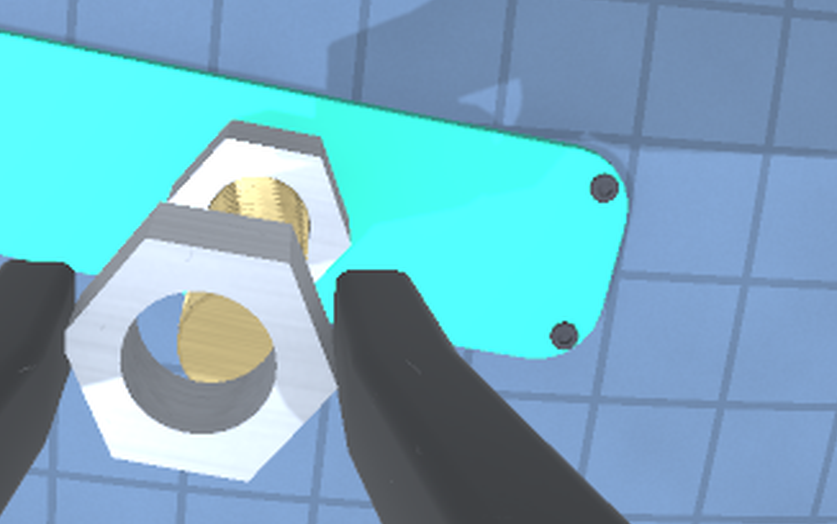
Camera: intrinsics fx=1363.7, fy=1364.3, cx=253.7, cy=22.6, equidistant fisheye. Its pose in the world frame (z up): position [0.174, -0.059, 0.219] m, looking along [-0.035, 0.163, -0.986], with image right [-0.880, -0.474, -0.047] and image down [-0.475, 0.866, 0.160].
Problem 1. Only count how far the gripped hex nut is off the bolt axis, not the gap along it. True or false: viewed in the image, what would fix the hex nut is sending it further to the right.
True

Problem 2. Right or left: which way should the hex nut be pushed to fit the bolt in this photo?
It should be pushed to the right.
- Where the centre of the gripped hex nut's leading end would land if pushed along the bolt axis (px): [213, 291]
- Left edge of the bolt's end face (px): [180, 337]
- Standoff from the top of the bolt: 8.4 mm
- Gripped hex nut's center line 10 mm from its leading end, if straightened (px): [201, 351]

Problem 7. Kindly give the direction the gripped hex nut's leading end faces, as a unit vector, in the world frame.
[0.00, 0.00, -1.00]
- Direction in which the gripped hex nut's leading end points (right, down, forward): [0.05, -0.16, 0.99]
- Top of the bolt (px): [239, 347]
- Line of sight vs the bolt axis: 23°

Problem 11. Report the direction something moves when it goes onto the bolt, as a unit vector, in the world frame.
[0.00, 0.00, -1.00]

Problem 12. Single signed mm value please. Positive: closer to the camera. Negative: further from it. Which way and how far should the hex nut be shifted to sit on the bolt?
-6.6
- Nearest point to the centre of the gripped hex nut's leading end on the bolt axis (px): [235, 375]
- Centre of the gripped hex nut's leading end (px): [208, 317]
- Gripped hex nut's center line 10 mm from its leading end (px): [201, 351]

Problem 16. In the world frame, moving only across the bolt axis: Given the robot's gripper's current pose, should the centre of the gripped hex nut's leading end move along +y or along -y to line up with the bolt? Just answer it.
+y
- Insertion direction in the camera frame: [0.05, -0.16, 0.99]
